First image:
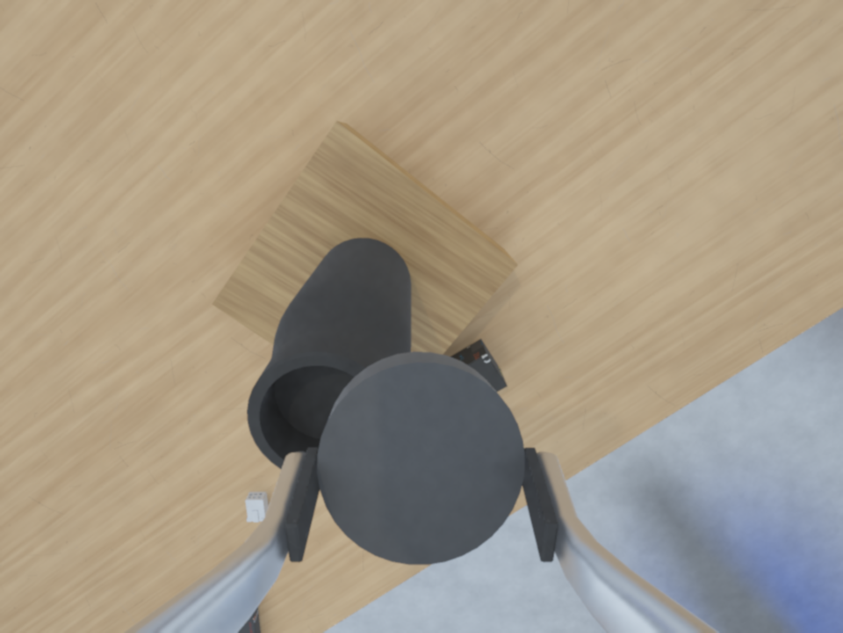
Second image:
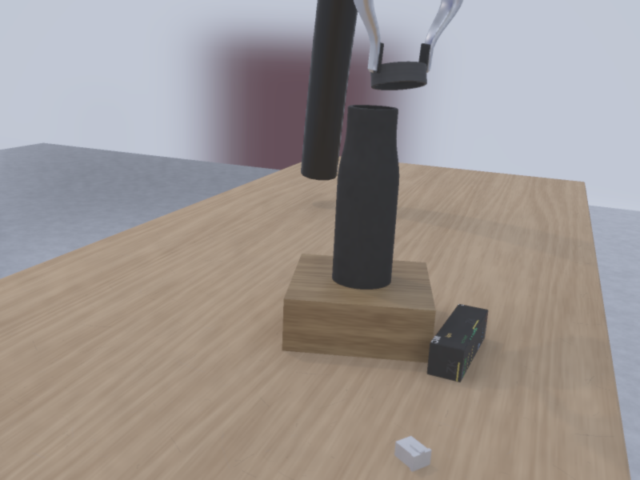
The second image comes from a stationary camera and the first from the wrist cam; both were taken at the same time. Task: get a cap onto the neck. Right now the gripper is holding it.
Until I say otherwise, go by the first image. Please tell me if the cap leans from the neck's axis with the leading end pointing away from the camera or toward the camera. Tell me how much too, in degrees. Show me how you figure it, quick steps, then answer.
Leading end at (418, 442)
10 mm back along its center line: (421, 458)
If it were straight, that would be at (419, 469)
The difference has a component of 9.9 px toward the camera
At about 4.25 px/mm, that's 9.9 / 4.25 = 2.3 mm
Its back end leans asin(2.3 / 10) = 13° that way, so its leading end points away from the camera
So: 13° away

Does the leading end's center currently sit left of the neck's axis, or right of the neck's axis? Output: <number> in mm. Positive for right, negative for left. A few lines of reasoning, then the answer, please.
Leading end at (418, 442), neck at (319, 420)
Gap along the axis ≈ 14.9 mm
Pushed straight on, it lands at (417, 410)
Its miss has a component of 95.2 px right
Scale that way ≈ 4.01 px/mm
Offset = 95.2 / 4.01 = 23.7 mm
So: 23.7

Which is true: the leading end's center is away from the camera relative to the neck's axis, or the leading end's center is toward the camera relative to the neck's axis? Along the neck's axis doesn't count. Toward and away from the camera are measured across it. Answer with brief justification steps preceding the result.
The first image: leading end at (418, 442), neck at (319, 420)
The second image: leading end at (398, 85), neck at (373, 107)
Let g be the gap along the axis, d the offset away from the first image's camera, and s the offset to the right in the first image
s ≈ 23.7 mm
In the first image it looks -1.4 mm out along the axis: 0.51 g + 0.85 d - 0.15 s = -1.4
In the second image it looks 16.3 mm out along the axis: 1.0 g - 0.07 d + 0.04 s = 16.3
Solving: g = 14.9 mm, d = -6.4 mm
So: toward

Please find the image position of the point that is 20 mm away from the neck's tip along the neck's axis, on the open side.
(304, 467)

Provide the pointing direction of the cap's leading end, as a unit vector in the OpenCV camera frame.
[-0.06, -0.09, 0.99]

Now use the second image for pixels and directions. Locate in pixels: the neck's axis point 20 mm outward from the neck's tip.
(375, 78)

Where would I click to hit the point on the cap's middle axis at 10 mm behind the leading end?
(398, 72)

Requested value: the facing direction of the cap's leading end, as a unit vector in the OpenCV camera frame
[0.05, 1.00, 0.07]

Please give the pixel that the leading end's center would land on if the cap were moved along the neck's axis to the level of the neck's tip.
(397, 106)
